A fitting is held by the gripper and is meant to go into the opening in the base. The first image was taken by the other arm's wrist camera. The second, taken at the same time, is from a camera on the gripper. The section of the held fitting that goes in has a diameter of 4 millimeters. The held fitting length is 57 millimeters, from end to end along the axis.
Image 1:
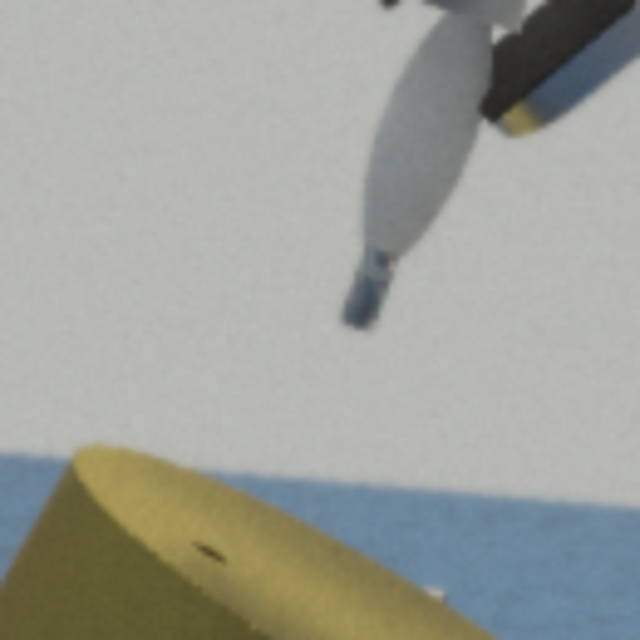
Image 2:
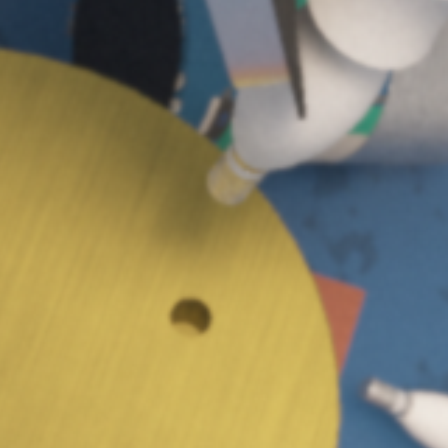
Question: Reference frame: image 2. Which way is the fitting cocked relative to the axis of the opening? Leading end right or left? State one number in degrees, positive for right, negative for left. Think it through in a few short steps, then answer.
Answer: Leading end at [226, 185]
30 mm back along its center line: [352, 32]
If it were straight, that would be at [276, 37]
The difference has a component of 70.7 px right
At about 12.85 px/mm, that's 70.7 / 12.85 = 5.5 mm
Its back end leans asin(5.5 / 30) = 11° that way, so its leading end points left
Final answer: -11

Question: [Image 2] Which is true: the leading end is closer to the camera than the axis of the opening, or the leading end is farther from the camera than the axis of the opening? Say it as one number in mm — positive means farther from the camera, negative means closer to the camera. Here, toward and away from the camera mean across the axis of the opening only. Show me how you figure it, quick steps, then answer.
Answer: Image 2: leading end at [226, 185], opening at [191, 317]
Image 1: leading end at [355, 325], opening at [210, 552]
Let g be the gap along the axis, d the offset away from image 2's camera, and s the offset to the right in image 2
s ≈ -0.9 mm
In image 2 it looks 12.8 mm out along the axis: 0.34 g + 0.94 d + 0.01 s = 12.8
In image 1 it looks 29.3 mm out along the axis: 0.98 g - 0.19 d = 29.3
Solving: g = 30.4 mm, d = 2.6 mm
Final answer: +2.6

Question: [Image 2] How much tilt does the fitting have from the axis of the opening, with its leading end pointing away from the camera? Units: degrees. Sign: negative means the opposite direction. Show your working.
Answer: Leading end at [226, 185]
30 mm back along its center line: [352, 32]
If it were straight, that would be at [276, 37]
The difference has a component of 35.2 px farther from the camera
At about 10.96 px/mm, that's 35.2 / 10.96 = 3.2 mm
Its back end leans asin(3.2 / 30) = 6° that way, so its leading end points closer to the camera
Final answer: -6

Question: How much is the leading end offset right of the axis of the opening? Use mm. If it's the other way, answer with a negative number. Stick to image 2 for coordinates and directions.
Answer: -0.9
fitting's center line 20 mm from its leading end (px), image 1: [420, 148]
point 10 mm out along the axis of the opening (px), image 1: [255, 477]
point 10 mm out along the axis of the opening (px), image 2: [201, 286]
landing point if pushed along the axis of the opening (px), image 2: [190, 292]
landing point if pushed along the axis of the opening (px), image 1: [215, 561]

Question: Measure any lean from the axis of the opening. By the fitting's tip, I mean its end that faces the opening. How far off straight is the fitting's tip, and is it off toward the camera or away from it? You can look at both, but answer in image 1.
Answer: 7°, away from the camera

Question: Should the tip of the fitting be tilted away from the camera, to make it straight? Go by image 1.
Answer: No
